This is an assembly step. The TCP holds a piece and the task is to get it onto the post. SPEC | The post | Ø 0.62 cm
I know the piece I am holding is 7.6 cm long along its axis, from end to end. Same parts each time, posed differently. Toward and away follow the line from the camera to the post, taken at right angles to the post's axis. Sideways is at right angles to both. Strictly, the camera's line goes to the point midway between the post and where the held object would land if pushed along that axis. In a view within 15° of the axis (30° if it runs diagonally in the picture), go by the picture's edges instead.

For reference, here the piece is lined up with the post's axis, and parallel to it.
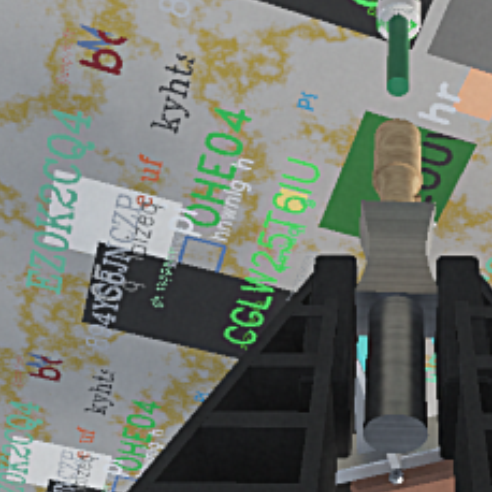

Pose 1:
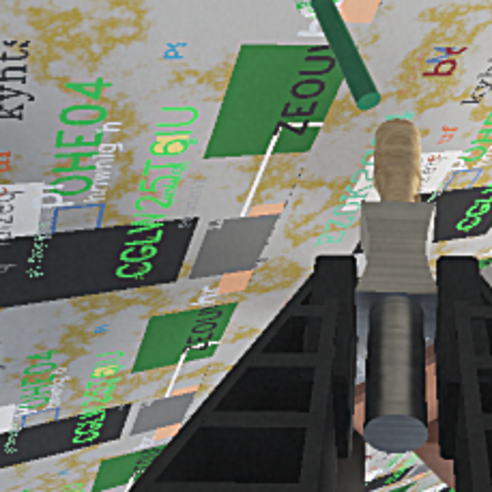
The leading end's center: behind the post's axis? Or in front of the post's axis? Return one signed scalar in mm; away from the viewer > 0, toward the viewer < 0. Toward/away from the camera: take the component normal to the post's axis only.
5.4

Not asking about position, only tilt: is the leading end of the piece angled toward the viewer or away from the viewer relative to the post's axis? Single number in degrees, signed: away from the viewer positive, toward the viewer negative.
25

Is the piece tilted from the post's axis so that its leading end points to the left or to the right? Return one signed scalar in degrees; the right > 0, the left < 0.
15

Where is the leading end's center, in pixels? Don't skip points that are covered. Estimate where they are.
(397, 136)

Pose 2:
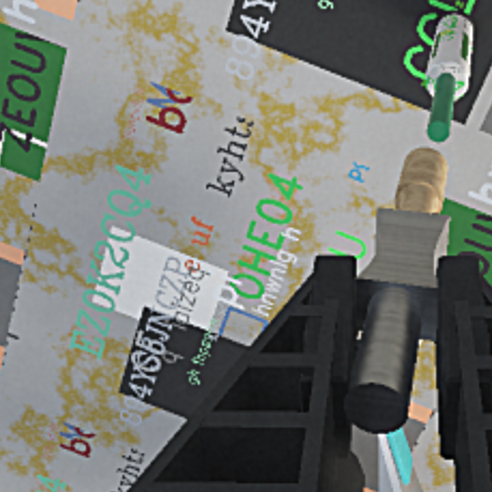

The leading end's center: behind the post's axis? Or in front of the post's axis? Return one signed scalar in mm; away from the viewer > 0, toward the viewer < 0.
0.3

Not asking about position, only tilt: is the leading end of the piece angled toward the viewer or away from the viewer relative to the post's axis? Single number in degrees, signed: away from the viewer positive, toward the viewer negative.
0

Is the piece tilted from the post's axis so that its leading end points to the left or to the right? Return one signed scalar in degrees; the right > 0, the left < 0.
1

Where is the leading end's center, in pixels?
(425, 166)

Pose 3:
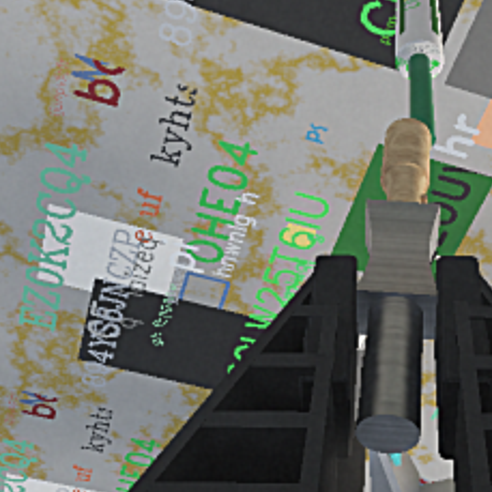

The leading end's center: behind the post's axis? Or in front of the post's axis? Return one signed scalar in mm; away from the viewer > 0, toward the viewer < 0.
-1.3

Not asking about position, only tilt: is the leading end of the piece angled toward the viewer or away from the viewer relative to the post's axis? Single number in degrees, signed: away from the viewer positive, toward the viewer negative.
0

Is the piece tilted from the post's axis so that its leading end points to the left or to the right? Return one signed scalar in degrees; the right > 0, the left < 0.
3

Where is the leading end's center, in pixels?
(407, 136)

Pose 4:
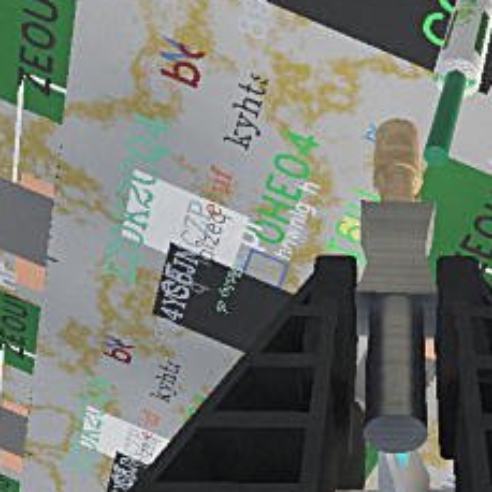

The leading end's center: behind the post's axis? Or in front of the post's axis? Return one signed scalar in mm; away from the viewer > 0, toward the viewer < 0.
-5.4

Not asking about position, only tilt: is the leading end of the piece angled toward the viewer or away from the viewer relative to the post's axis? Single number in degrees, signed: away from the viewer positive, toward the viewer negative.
3

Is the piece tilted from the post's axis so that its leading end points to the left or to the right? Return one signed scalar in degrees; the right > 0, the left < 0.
-11

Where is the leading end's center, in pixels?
(397, 136)

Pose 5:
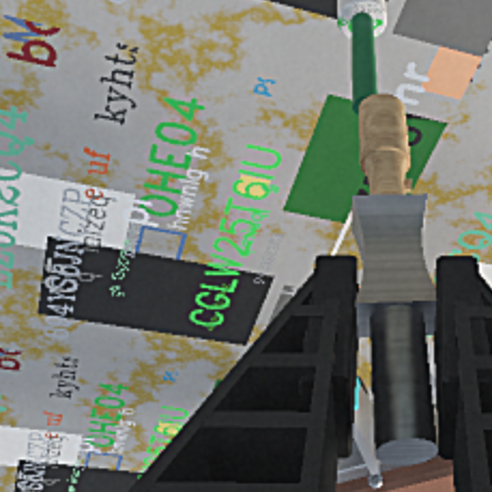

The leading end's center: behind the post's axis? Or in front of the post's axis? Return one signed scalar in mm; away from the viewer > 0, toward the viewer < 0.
-1.3

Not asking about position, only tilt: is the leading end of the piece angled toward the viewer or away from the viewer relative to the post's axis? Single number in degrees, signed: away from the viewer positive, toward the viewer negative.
-4

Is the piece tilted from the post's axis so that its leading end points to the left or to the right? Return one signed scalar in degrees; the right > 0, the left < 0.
0

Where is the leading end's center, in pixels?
(381, 109)

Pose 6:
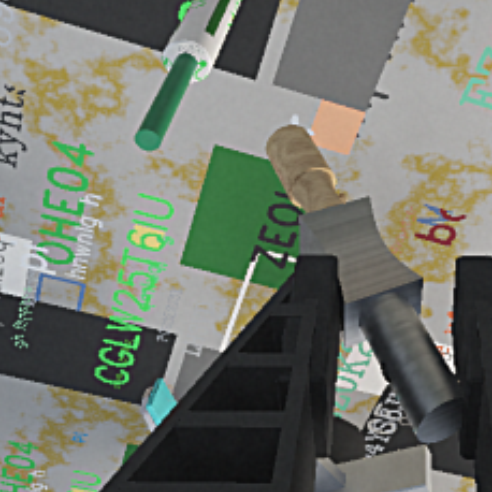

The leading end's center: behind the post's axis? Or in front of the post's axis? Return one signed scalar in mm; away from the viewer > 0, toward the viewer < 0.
-13.8

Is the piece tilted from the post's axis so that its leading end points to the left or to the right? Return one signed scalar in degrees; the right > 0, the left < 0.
-24

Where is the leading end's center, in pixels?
(287, 143)

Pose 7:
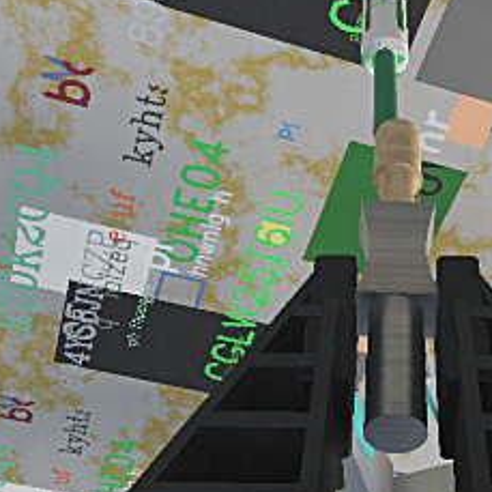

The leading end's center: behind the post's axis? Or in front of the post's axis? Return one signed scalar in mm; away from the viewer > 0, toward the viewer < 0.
-1.2

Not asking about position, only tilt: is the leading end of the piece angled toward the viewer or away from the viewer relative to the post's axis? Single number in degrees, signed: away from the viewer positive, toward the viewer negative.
0

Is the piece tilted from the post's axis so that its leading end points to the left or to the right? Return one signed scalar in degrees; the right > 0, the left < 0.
2

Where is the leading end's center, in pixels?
(397, 136)
